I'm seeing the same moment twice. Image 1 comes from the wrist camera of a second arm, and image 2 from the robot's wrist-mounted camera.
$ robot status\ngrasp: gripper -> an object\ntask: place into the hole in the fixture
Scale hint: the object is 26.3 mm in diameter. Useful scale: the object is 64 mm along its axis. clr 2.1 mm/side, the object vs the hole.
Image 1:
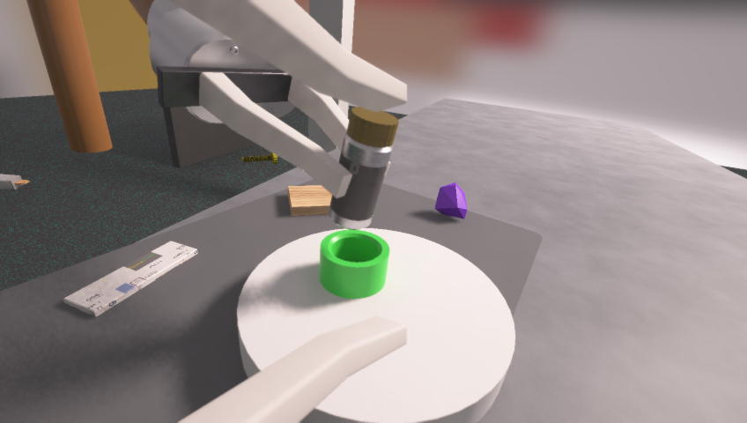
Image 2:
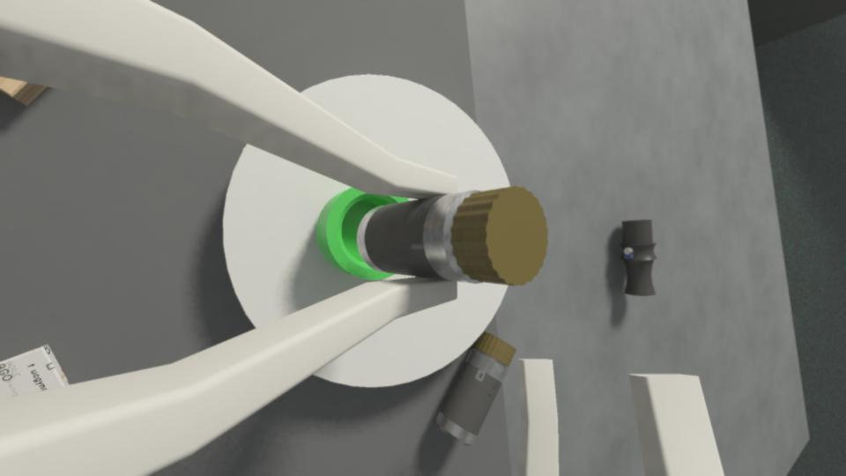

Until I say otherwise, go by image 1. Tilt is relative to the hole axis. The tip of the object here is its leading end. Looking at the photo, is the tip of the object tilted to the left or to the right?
To the left.
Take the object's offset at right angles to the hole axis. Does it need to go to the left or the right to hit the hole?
right
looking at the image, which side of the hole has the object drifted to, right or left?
left
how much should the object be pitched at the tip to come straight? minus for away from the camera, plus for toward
+6°
